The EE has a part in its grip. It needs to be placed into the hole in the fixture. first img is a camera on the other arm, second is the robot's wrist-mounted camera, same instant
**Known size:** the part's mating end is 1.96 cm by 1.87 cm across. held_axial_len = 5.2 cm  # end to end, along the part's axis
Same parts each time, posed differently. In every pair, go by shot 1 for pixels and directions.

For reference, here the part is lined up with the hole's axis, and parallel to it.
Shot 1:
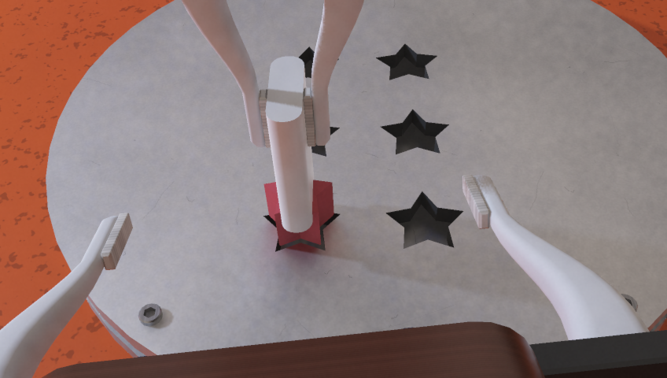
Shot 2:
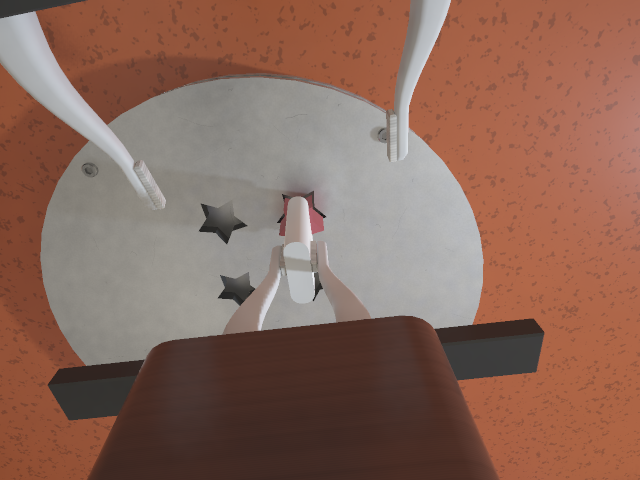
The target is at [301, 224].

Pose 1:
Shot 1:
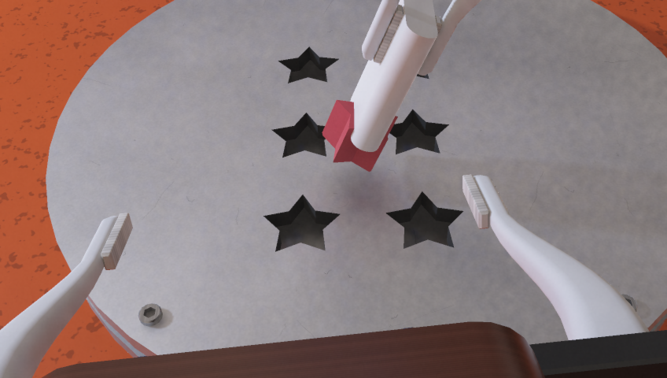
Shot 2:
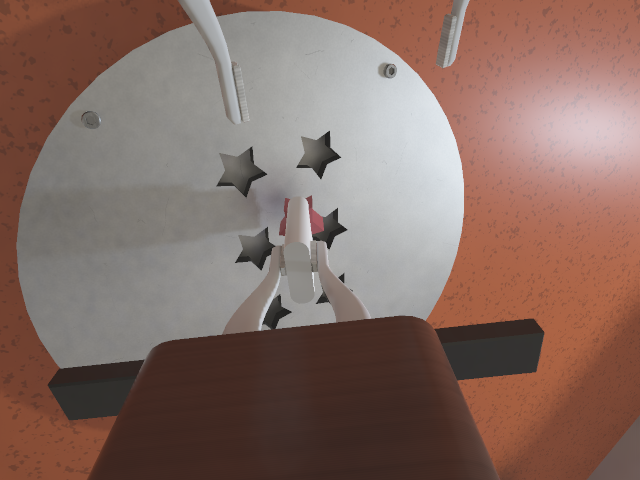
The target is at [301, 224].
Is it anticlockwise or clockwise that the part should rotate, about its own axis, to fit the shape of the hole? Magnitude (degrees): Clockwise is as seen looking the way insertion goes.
anticlockwise, 1 deg
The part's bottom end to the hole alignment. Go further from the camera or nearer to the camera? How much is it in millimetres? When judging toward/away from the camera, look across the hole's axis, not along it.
nearer, 21.0 mm
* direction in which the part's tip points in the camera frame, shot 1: [-0.32, 0.66, 0.68]

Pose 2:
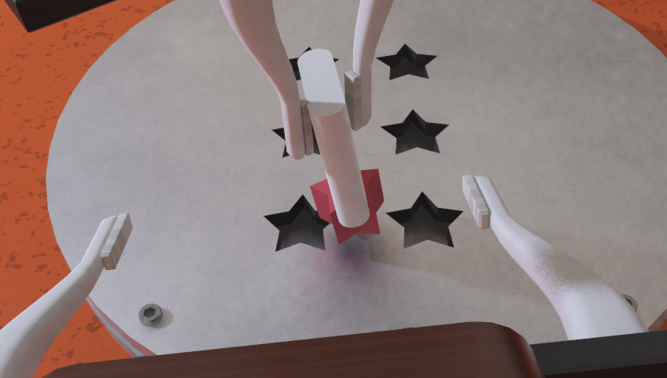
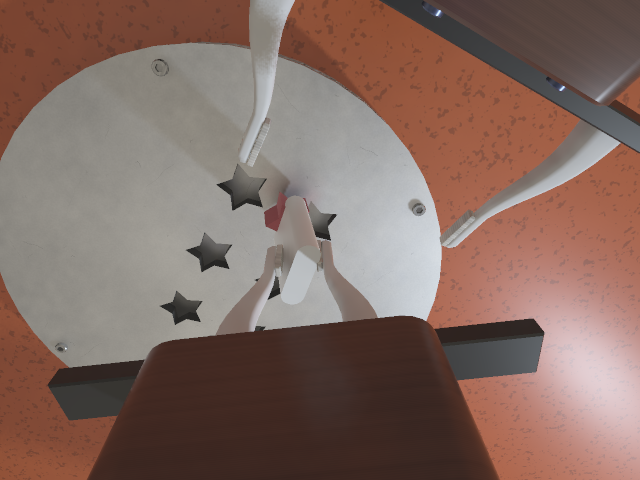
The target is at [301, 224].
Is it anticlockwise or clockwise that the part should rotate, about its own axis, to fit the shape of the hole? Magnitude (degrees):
clockwise, 10 deg
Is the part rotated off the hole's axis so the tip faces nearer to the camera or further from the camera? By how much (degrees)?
further, 1 deg
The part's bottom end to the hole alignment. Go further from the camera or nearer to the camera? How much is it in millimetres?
further, 3.4 mm
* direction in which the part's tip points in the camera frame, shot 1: [0.18, 0.65, 0.74]
